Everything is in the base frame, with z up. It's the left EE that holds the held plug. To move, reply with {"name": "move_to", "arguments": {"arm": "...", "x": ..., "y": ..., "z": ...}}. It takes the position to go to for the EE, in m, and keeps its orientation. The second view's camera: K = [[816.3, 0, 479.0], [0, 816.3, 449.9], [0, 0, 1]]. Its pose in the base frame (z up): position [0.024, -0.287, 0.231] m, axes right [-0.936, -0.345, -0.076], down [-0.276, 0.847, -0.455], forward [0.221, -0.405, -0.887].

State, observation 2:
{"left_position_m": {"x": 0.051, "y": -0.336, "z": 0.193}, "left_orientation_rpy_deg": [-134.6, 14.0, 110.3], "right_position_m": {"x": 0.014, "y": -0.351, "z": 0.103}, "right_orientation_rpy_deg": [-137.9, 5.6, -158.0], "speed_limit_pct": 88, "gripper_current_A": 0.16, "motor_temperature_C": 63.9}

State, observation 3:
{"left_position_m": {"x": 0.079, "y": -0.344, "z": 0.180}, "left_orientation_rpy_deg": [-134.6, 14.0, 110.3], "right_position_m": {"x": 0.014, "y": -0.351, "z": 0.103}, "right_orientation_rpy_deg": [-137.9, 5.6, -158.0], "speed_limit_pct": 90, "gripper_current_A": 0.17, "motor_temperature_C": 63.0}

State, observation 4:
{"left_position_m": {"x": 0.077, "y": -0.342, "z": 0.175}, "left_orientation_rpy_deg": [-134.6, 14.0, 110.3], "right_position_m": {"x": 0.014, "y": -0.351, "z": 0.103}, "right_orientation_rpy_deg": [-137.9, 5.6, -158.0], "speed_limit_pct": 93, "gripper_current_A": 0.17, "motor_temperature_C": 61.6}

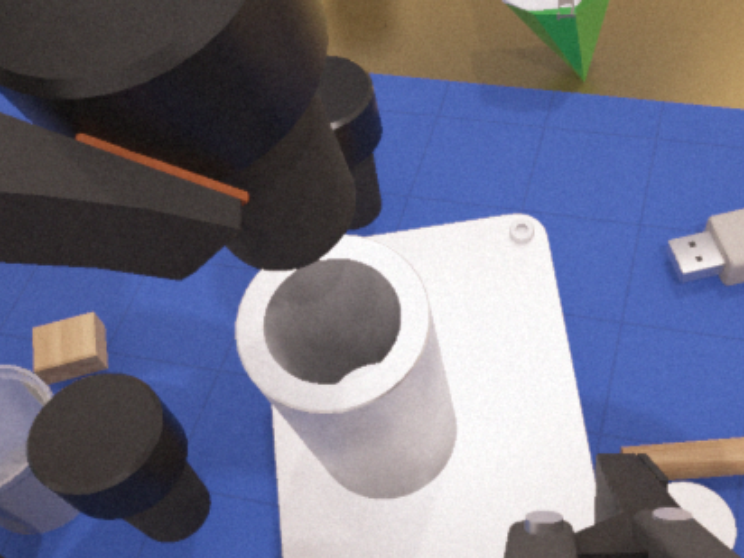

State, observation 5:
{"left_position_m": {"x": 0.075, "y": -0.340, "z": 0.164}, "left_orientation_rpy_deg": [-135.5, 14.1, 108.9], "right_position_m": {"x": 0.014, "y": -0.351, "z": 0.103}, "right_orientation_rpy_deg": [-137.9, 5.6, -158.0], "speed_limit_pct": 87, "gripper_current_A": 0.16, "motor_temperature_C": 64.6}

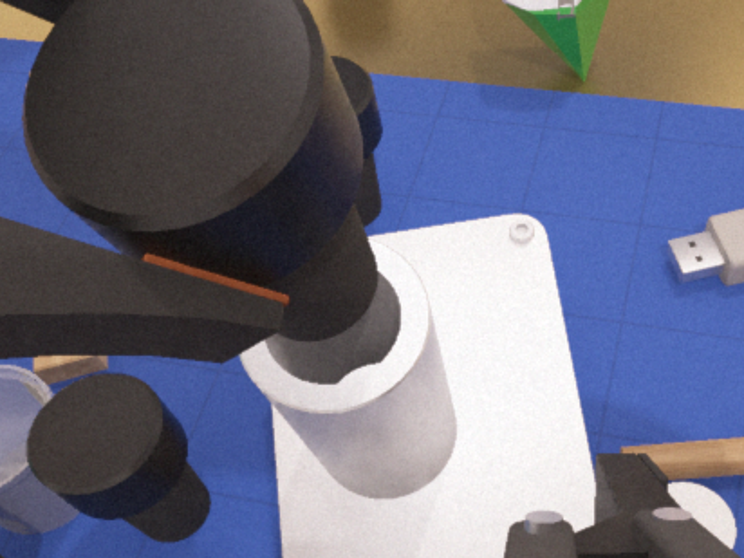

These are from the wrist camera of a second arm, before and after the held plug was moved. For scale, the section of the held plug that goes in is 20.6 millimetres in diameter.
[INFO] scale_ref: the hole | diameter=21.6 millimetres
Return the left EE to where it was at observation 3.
{"name": "move_to", "arguments": {"arm": "left", "x": 0.079, "y": -0.344, "z": 0.180}}

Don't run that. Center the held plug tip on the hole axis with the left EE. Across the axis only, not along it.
{"name": "move_to", "arguments": {"arm": "left", "x": 0.075, "y": -0.340, "z": 0.164}}

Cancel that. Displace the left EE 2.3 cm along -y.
{"name": "move_to", "arguments": {"arm": "left", "x": 0.075, "y": -0.363, "z": 0.164}}
